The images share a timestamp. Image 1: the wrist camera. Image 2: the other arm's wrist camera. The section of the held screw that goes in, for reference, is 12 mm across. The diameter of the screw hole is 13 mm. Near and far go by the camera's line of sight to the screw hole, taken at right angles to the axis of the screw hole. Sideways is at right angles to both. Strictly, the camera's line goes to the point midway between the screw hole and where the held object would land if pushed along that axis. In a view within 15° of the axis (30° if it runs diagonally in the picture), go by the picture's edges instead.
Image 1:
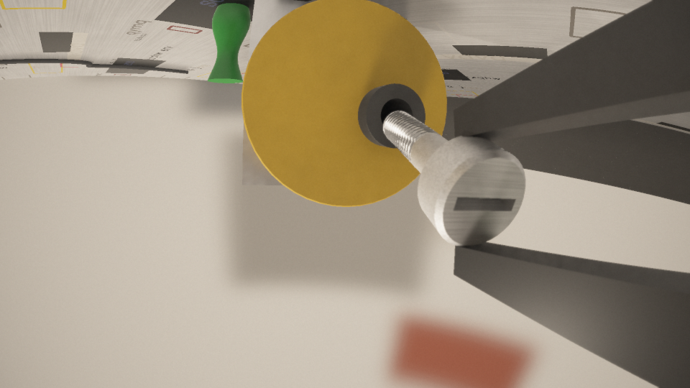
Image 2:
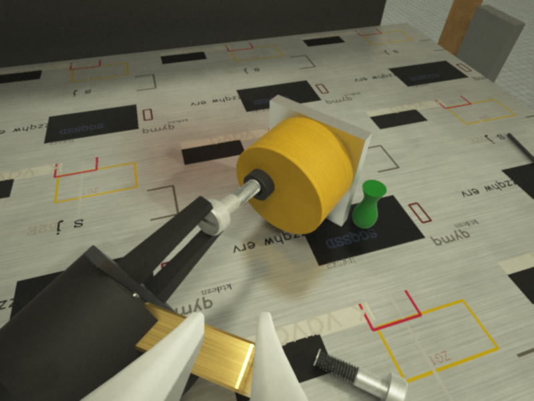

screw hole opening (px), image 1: [397, 116]
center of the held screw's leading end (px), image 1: [397, 125]
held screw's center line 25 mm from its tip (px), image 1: [425, 149]
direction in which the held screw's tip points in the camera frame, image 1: [-0.16, -0.46, 0.87]
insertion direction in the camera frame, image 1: [-0.26, -0.22, 0.94]
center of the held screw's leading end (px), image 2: [254, 186]
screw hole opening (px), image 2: [255, 188]
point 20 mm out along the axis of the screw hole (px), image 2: [239, 203]
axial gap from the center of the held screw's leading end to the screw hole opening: 1.6 mm
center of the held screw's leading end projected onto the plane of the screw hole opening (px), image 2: [255, 185]
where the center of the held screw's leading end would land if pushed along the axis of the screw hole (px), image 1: [396, 125]
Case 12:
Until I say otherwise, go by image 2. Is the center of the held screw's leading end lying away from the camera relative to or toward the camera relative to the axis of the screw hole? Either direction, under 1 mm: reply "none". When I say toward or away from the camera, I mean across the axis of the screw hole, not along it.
toward
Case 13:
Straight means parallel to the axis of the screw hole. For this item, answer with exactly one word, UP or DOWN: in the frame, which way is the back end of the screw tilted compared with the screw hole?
UP
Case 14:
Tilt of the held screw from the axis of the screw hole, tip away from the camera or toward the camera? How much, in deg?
15 degrees away
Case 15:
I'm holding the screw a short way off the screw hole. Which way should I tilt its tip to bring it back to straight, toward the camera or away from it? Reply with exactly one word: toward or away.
toward
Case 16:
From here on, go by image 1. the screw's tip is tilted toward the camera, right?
no
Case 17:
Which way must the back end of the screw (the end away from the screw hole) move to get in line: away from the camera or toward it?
Away from the camera
